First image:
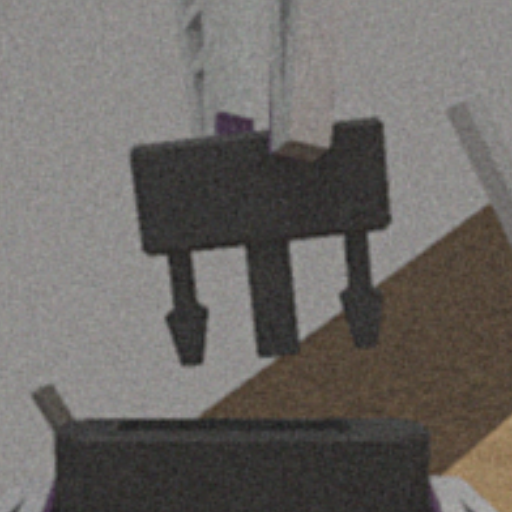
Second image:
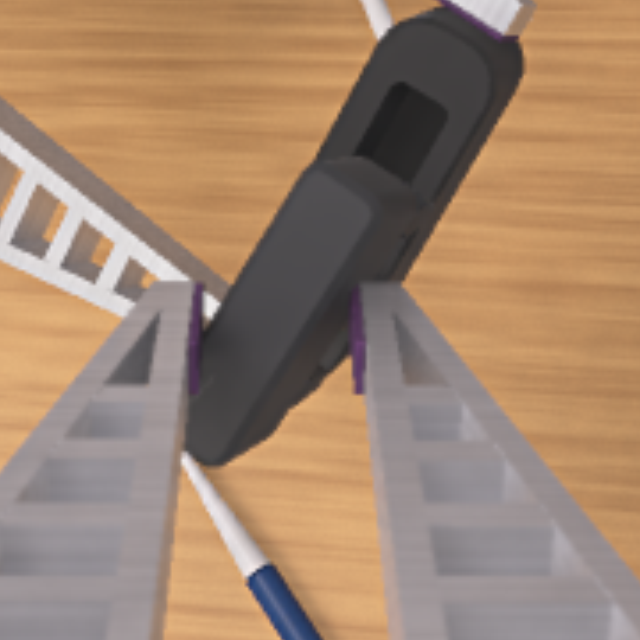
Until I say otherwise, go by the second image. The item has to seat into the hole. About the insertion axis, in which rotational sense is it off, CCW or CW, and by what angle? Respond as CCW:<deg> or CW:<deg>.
CW:2
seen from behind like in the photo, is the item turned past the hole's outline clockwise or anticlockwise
clockwise
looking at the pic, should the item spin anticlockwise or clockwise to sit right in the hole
anticlockwise
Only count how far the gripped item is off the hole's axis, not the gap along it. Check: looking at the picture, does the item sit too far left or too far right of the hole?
Too far right
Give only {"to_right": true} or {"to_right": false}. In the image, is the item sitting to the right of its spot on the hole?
{"to_right": true}
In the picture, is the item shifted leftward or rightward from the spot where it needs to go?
It's shifted rightward.
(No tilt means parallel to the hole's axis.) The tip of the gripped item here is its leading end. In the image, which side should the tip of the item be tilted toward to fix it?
Left
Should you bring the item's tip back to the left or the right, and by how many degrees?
The left, 2°
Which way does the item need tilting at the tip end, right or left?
Left
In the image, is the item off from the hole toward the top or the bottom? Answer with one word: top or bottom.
bottom
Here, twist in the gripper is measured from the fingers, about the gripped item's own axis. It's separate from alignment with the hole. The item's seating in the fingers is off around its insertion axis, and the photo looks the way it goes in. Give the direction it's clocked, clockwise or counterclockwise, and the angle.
clockwise, 33°
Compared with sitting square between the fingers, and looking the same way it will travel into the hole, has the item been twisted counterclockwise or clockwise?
clockwise
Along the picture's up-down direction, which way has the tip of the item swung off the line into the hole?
Downward
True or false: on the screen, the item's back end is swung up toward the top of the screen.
True
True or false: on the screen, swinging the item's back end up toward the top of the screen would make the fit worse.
True
